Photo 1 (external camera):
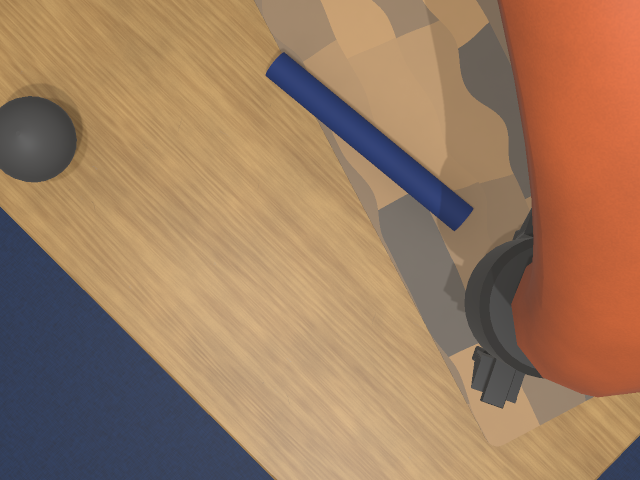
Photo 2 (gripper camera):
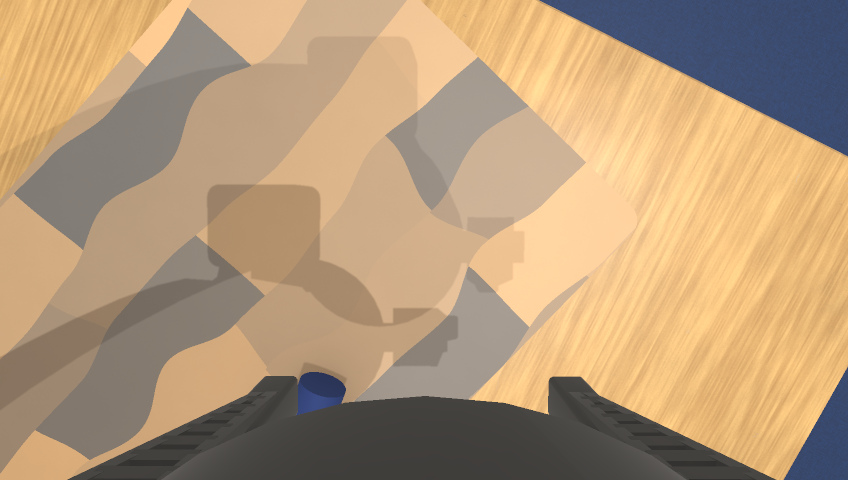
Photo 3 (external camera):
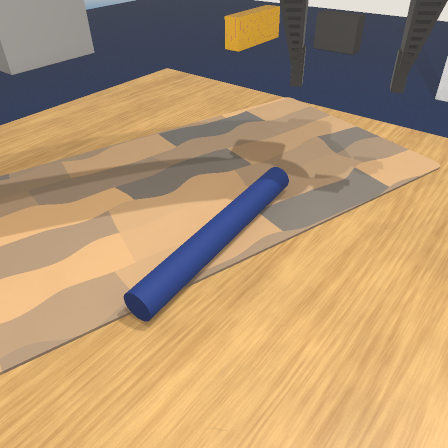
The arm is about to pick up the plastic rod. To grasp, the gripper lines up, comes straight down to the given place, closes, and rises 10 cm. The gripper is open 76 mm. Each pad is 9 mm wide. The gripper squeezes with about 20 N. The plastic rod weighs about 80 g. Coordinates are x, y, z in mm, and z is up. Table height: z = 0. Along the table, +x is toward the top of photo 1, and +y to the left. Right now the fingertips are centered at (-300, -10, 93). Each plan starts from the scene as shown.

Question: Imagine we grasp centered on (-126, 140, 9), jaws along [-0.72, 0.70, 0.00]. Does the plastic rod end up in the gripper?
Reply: Yes.

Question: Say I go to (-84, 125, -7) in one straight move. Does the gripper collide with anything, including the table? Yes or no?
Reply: Yes

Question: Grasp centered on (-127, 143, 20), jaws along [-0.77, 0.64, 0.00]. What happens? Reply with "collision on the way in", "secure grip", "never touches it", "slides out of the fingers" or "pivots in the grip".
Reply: slides out of the fingers

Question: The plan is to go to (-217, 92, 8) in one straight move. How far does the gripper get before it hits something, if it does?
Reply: About 128 mm

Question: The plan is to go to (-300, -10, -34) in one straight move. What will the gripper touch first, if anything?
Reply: The table

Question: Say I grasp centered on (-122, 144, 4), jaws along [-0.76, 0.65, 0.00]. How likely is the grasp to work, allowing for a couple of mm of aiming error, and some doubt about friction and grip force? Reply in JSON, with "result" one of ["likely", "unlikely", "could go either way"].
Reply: {"result": "likely"}
